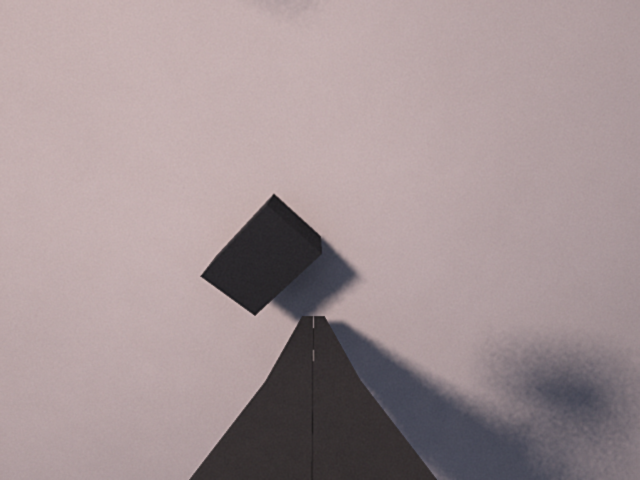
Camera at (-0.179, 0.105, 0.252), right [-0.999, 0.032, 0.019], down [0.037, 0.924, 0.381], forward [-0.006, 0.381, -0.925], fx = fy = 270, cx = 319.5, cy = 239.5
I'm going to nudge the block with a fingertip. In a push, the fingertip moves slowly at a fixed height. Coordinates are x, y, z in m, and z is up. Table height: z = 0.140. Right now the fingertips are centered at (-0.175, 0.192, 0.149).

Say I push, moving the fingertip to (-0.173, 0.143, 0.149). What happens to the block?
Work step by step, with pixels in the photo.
The push goes from (313, 324) to (305, 227).
In the photo, it goes mostly up.
The center of mass is at (264, 255).
The push's line passes right of the center of mass.
Pushing up, right of the center of mass, turns it counterclockwise.
Answer: It slides, and turns counterclockwise by about 35° (seen from above).
